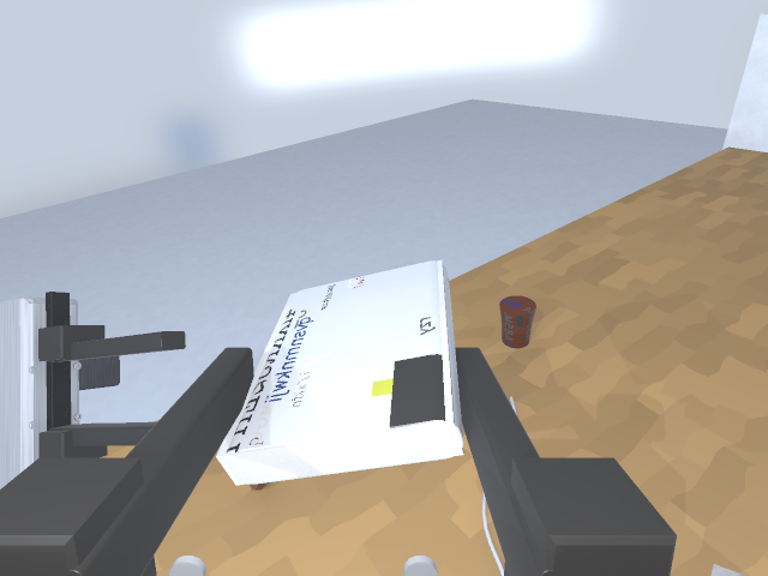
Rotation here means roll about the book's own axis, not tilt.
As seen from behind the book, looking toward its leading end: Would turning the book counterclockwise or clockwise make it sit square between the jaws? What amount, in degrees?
clockwise, 17 degrees
